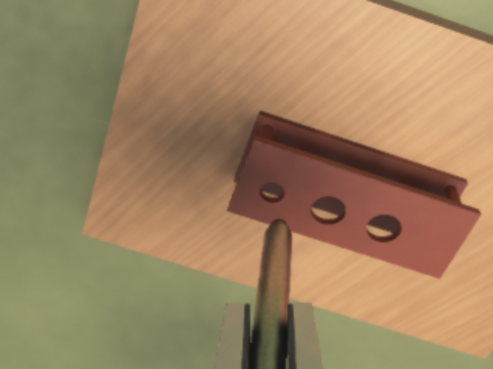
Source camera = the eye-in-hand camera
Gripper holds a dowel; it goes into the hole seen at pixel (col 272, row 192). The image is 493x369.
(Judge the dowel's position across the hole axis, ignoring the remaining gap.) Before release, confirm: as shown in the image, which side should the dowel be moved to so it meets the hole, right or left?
Left
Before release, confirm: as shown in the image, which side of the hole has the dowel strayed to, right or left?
Right
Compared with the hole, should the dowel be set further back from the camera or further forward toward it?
Further back
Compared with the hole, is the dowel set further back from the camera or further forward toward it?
Further forward
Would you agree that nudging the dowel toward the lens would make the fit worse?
Yes
